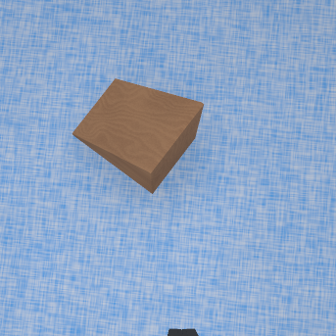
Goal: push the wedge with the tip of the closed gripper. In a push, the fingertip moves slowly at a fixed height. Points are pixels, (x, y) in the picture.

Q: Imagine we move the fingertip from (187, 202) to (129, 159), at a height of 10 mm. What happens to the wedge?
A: It slides, and turns clockwise by about 35° (seen from above).
